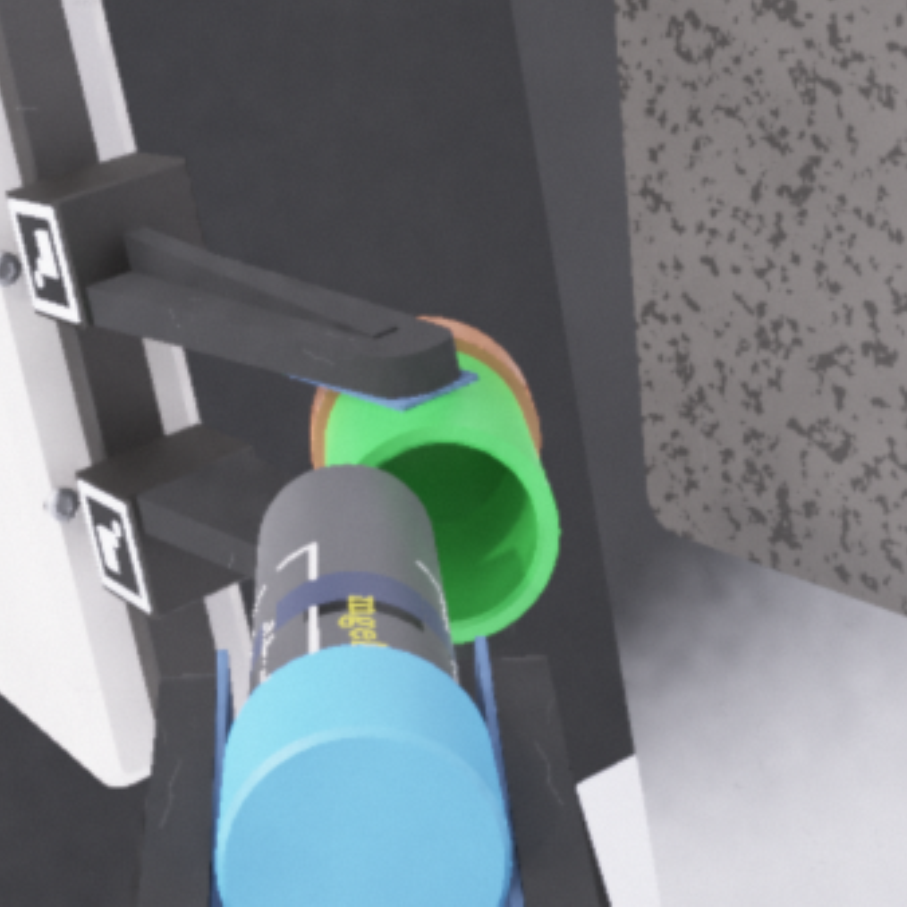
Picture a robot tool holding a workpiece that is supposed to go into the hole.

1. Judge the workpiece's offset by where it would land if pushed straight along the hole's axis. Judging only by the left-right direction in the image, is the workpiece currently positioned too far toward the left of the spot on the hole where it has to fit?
Yes

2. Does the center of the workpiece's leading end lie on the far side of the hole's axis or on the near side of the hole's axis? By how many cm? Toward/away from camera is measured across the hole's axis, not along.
0.2 cm to the near side

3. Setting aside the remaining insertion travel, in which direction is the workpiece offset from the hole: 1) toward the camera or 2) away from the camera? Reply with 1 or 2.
1

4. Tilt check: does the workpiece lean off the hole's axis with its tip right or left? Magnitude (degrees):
0°
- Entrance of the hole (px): (443, 535)
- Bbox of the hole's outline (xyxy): [349, 445, 538, 624]
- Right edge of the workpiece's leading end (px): (410, 530)
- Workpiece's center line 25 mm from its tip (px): (352, 665)
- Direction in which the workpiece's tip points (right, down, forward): [0.00, -0.16, 0.99]
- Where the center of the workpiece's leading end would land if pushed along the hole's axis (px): (345, 529)
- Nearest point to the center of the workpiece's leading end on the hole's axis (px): (445, 544)
